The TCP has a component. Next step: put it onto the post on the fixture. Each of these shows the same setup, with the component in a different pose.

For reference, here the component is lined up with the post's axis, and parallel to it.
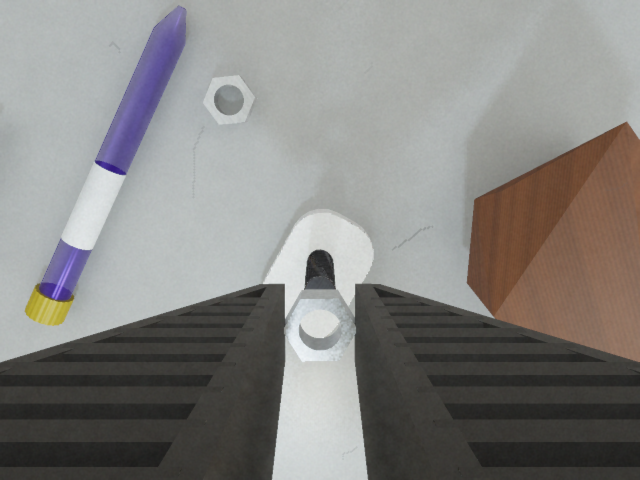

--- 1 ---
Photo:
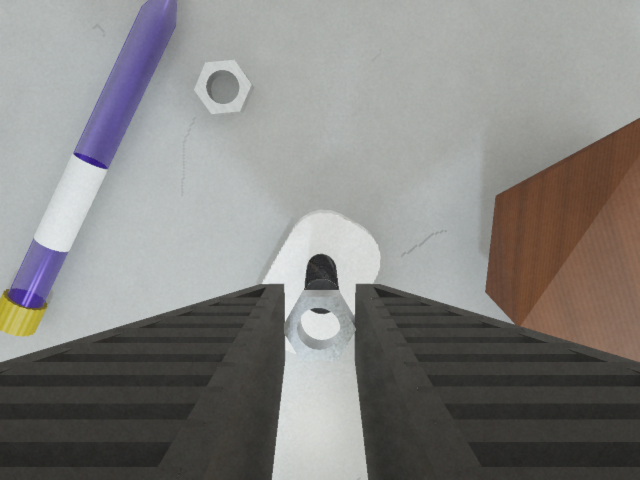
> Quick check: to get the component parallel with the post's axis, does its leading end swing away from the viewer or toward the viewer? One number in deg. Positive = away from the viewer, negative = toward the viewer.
-2
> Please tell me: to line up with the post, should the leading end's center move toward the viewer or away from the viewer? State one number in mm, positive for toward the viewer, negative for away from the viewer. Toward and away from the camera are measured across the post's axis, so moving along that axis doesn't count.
4.2
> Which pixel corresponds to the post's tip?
(321, 296)
